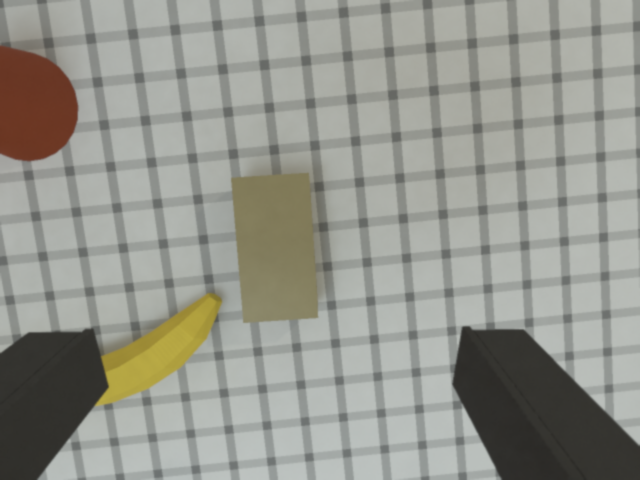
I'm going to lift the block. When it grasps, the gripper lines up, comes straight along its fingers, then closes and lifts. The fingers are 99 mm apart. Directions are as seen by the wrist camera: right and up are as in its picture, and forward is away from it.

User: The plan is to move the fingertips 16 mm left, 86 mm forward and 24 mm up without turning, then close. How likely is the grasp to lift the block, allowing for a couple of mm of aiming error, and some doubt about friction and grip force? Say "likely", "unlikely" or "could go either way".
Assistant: could go either way

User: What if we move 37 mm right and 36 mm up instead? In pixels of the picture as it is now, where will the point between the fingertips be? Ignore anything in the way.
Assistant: (414, 227)

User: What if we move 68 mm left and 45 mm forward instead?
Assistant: (129, 318)

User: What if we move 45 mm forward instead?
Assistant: (293, 318)

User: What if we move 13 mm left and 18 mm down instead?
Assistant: (235, 419)

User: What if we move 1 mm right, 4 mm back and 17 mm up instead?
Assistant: (281, 298)

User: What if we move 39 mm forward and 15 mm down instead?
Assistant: (292, 360)

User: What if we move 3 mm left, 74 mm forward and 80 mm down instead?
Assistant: (291, 464)
